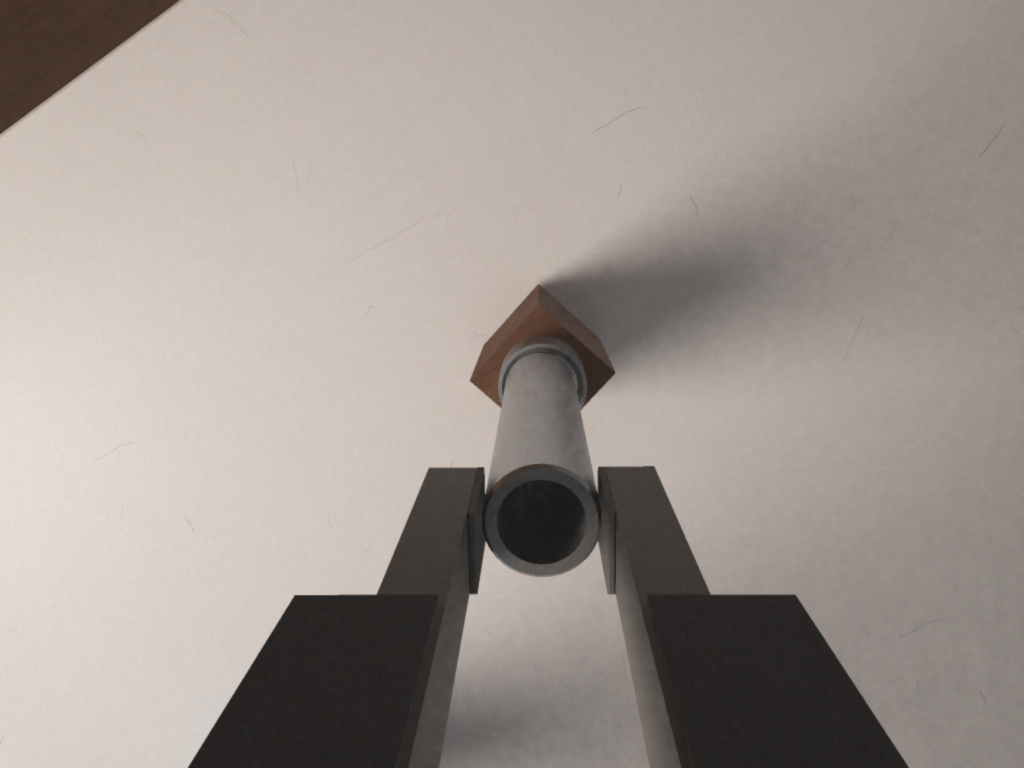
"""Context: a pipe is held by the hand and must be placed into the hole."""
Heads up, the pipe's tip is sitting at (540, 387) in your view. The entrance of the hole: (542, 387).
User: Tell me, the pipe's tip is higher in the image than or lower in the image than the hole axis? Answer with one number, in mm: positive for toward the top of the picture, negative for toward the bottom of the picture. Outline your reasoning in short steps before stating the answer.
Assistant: Tip at (540, 387), hole at (542, 387)
Gap along the axis ≈ 4.4 mm
Pushed straight in, it lands at (540, 384)
Its miss has a component of 3.1 px toward the top of the picture
Scale that way ≈ 2.76 px/mm
Offset = 3.1 / 2.76 = 1.1 mm
So: 1.1
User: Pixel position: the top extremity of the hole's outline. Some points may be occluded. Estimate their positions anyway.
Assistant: (542, 353)
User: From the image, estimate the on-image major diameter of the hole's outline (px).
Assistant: 70 px
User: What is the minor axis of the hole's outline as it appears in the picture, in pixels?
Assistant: 68 px
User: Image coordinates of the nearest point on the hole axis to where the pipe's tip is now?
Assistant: (542, 390)
